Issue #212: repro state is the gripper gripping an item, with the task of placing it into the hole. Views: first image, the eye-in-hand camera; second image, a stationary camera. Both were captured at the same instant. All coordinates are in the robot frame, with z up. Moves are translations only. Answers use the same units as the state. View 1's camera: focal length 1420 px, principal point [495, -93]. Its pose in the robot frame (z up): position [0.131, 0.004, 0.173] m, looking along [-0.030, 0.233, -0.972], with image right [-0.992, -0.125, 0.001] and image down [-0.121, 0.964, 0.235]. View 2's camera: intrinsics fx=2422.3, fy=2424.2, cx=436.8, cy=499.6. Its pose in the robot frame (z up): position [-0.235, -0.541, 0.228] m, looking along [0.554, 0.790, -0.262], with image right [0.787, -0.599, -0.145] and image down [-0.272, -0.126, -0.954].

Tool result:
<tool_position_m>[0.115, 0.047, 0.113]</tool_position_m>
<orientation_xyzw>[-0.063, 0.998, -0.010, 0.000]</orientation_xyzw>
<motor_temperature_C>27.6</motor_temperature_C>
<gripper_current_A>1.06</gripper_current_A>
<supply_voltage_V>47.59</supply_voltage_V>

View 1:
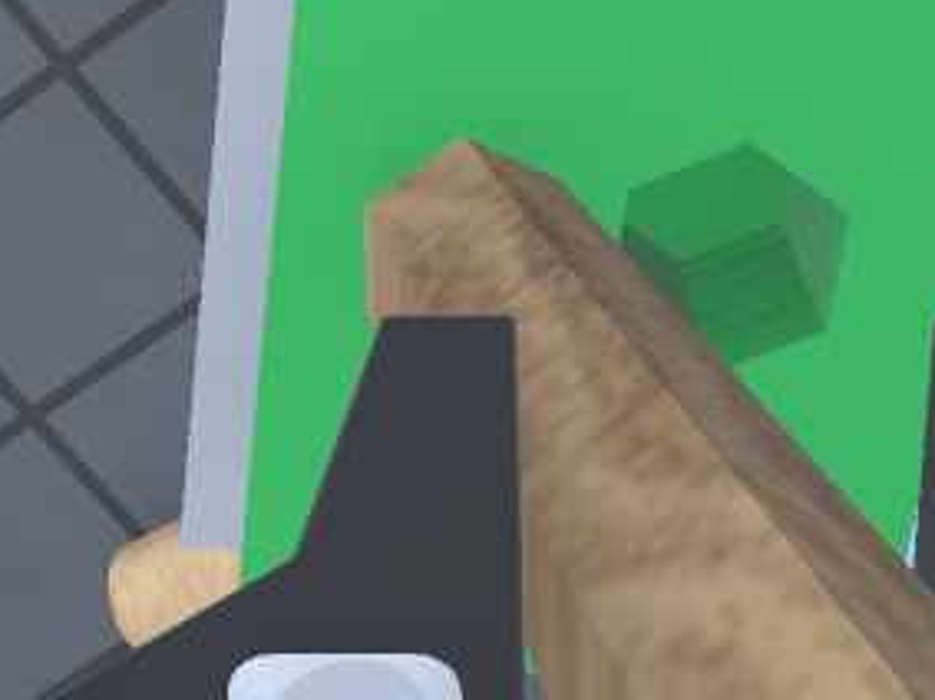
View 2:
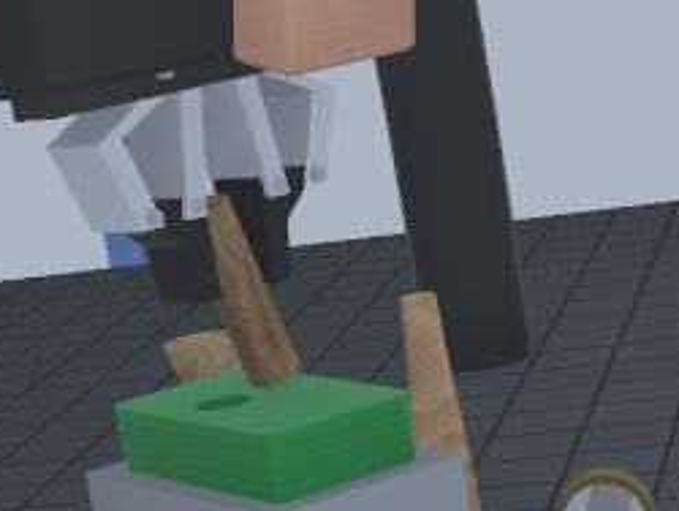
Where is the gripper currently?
[0.115, 0.047, 0.113]

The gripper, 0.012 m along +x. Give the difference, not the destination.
[0.012, 0.000, 0.000]

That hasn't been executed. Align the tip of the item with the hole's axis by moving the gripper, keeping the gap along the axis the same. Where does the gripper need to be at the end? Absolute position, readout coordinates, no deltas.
[0.096, 0.048, 0.113]
